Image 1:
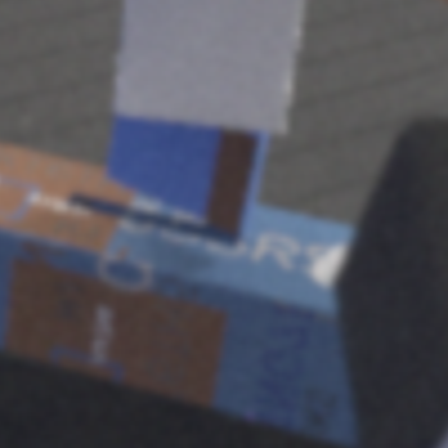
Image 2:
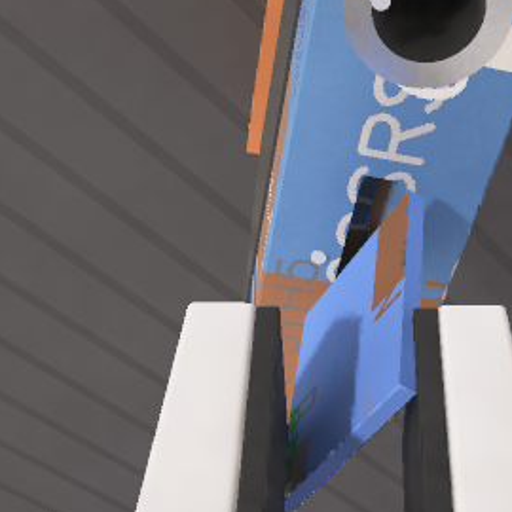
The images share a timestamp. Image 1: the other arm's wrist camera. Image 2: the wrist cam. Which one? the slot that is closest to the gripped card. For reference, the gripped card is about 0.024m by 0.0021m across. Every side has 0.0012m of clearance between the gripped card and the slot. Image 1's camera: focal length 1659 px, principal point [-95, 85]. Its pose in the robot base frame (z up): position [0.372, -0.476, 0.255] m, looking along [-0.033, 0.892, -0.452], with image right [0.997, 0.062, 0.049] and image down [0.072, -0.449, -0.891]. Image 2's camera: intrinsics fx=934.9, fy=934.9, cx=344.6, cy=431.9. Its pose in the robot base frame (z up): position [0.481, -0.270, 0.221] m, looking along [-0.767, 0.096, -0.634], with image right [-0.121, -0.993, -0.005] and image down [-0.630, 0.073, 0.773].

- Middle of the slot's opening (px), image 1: [152, 218]
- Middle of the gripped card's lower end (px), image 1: [174, 205]
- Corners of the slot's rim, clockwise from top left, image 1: [72, 191], [243, 232], [236, 247], [63, 204]
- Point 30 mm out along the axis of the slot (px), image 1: [177, 36]
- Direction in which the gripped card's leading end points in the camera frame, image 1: [-0.10, 0.91, 0.39]
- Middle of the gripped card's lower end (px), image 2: [361, 259]
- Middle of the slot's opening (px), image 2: [356, 262]
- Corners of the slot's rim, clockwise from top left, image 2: [362, 175], [399, 181], [352, 336], [321, 331]
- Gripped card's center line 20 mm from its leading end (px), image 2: [349, 372]
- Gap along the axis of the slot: 3.0 mm
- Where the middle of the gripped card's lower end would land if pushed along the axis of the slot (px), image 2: [360, 244]
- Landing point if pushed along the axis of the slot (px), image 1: [172, 223]
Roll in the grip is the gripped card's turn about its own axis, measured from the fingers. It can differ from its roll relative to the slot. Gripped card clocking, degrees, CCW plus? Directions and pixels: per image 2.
-31.8°
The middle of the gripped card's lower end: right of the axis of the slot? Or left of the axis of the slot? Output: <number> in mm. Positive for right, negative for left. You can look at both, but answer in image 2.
0.5
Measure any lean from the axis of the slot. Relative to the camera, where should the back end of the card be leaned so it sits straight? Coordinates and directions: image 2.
Away from the camera
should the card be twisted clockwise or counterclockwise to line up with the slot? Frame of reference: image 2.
counterclockwise
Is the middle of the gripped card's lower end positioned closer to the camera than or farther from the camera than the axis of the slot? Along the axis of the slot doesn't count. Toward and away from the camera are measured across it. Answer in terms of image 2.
Closer
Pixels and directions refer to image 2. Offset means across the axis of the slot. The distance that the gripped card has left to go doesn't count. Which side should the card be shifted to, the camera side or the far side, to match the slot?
The far side, 2.9 mm.
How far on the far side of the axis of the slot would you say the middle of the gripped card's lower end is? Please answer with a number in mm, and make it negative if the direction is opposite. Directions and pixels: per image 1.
-0.4
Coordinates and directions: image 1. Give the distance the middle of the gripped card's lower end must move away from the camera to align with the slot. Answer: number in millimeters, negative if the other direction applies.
0.4
